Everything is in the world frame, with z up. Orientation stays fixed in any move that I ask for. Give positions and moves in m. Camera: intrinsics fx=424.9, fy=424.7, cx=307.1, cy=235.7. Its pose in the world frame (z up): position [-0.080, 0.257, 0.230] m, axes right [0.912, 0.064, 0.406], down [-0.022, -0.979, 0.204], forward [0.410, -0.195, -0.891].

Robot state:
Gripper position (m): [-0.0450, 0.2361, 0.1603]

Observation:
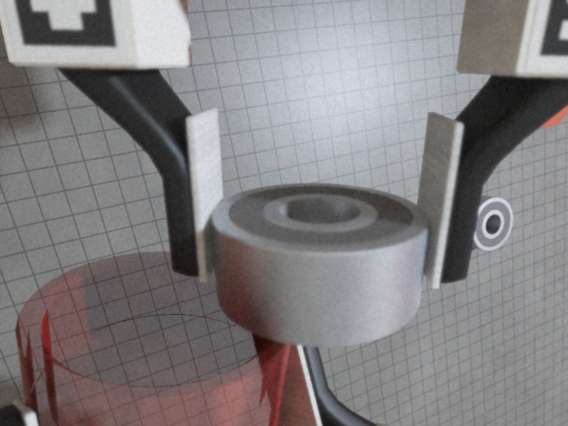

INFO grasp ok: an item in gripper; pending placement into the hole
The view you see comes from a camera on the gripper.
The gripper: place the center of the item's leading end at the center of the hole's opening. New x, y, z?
[-0.0721, 0.2327, 0.1548]

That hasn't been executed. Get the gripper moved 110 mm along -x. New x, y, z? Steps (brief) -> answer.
Now at [-0.0450, 0.2361, 0.1603]
Move by [-0.1100, 0.0000, 0.0000]
x: -0.0450 - 0.1100 = -0.1550
y: 0.2361 + 0.0000 = 0.2361
z: 0.1603 + 0.0000 = 0.1603
Final answer: [-0.1550, 0.2361, 0.1603]
